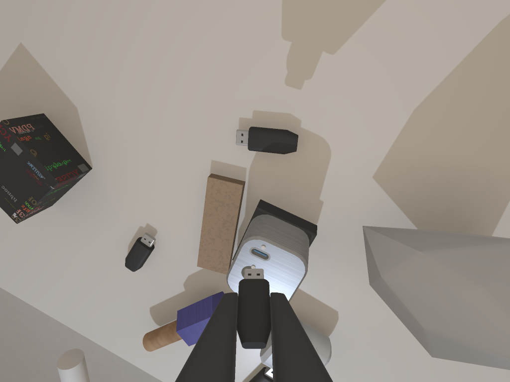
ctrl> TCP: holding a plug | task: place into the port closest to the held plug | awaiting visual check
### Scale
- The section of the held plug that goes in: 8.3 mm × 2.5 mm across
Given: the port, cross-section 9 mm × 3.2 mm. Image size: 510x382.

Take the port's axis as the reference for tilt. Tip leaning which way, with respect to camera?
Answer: Toward the camera.

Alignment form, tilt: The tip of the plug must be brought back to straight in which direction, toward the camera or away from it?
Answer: The tip must be brought back 12° away from the camera.

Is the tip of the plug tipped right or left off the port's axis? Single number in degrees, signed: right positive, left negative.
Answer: -15

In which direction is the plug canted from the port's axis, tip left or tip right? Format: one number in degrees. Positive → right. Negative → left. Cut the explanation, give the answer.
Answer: -15

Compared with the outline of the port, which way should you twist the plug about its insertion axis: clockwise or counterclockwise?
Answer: Twist it clockwise.

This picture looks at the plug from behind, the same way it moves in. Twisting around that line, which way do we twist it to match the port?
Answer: Clockwise.

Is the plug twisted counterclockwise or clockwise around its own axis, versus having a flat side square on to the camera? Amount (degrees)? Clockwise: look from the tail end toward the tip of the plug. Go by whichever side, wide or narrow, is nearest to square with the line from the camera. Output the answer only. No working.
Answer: 0°

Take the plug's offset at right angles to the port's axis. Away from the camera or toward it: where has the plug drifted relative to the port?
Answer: Toward it

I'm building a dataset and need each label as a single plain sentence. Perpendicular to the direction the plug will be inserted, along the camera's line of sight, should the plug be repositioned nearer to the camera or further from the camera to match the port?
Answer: It should be repositioned further from the camera.
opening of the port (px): [259, 254]
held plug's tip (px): [254, 269]
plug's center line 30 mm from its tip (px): [254, 339]
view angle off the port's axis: 35°
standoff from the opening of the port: 16 mm
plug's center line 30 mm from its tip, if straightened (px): [236, 322]
